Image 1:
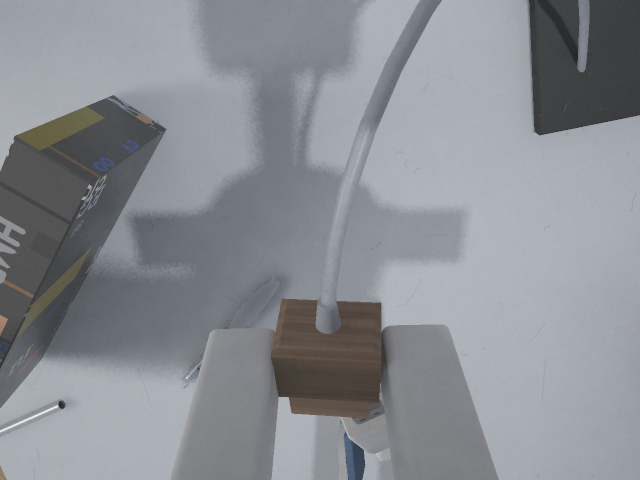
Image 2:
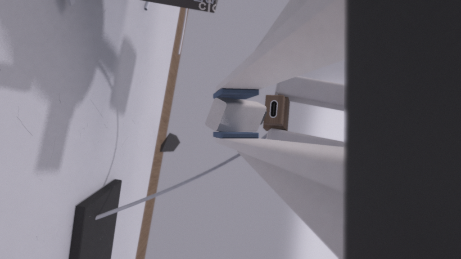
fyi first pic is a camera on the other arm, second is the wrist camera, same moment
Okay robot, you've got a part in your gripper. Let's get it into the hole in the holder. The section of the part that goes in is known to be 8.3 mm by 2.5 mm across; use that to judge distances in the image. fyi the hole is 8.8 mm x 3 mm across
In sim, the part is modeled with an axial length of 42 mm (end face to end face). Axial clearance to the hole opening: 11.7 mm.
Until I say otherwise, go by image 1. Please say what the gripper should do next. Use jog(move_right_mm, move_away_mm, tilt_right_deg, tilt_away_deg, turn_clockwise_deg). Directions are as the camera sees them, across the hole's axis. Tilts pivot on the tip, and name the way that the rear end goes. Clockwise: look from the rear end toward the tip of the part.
jog(-7.2, -3.2, -10, -18, -23)

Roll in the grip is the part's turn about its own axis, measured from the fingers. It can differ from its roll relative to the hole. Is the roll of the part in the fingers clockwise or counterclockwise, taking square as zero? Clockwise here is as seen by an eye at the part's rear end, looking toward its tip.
Clockwise

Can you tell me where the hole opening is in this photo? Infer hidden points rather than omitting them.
(332, 394)

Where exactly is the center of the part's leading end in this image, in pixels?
(365, 408)

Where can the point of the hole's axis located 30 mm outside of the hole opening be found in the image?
(335, 457)

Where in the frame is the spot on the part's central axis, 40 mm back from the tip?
(386, 434)

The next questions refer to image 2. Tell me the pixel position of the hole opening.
(273, 108)

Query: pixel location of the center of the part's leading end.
(262, 117)

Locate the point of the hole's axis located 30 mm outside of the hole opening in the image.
(265, 95)

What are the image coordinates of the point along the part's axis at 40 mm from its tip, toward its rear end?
(217, 114)

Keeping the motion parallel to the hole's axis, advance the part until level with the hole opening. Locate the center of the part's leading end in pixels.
(266, 121)

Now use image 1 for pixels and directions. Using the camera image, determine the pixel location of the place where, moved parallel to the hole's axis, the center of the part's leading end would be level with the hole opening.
(366, 381)

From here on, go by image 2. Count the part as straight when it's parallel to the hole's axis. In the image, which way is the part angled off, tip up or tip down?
Tip up
